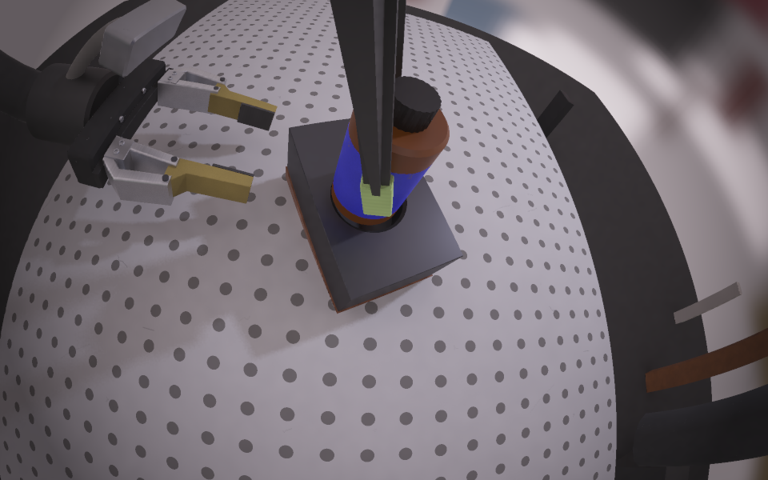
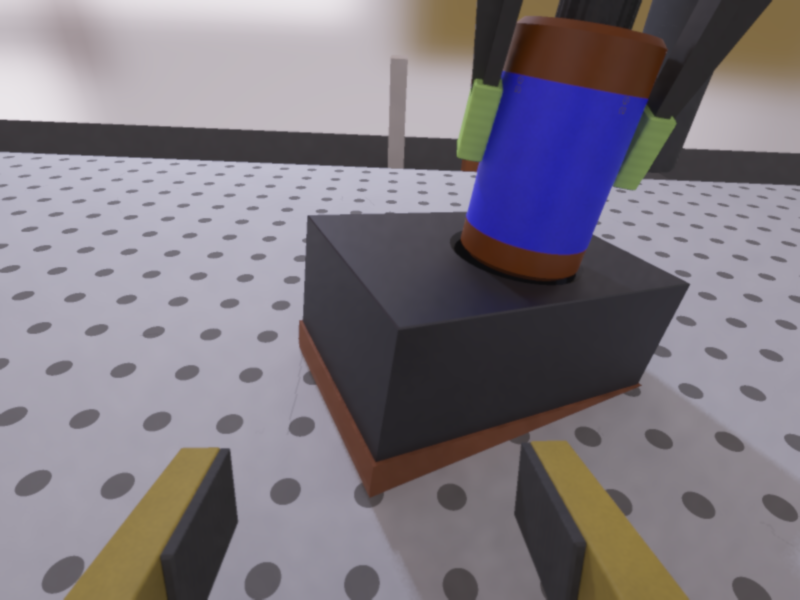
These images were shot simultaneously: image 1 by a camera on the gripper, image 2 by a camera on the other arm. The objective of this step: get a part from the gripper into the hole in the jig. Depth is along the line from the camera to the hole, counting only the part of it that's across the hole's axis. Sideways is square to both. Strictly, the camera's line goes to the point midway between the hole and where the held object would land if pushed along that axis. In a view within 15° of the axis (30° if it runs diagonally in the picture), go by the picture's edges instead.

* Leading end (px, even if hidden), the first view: x=365, y=194
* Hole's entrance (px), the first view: x=369, y=196
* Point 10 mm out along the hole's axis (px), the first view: x=374, y=187
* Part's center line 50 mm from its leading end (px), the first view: x=390, y=143
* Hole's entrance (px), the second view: x=515, y=253
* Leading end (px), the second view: x=517, y=255
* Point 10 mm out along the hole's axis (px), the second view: x=523, y=227
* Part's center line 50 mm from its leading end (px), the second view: x=565, y=105
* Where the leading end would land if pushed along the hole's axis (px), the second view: x=516, y=256
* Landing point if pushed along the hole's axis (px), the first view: x=365, y=194

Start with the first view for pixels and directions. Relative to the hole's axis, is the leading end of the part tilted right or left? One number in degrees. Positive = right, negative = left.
0

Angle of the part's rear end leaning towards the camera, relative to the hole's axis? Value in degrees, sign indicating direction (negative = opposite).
1

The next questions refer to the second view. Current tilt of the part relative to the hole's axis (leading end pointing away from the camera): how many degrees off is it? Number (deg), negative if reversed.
0

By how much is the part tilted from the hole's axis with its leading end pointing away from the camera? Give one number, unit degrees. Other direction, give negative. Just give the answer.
0

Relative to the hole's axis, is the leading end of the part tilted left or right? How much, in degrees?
Left, 1°

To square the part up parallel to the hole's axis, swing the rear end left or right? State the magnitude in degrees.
Left, 1°
